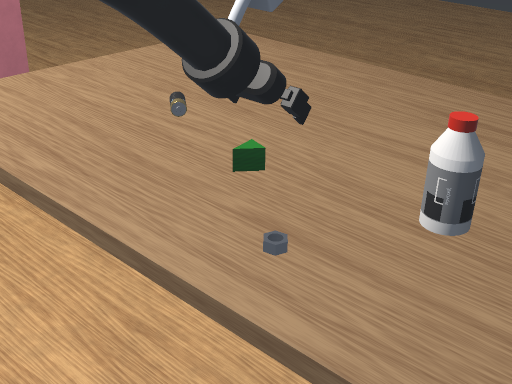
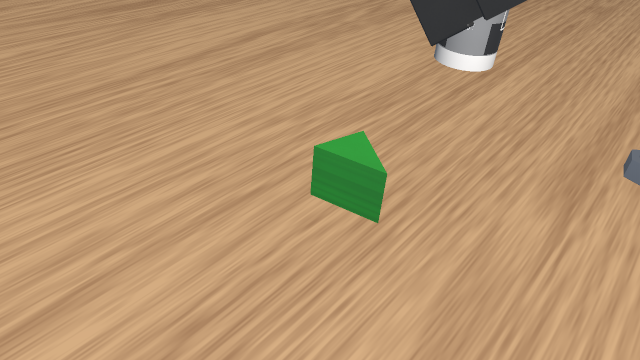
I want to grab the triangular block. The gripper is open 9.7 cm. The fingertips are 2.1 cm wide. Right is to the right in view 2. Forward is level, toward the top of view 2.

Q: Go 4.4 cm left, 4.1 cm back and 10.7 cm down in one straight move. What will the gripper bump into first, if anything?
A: The table
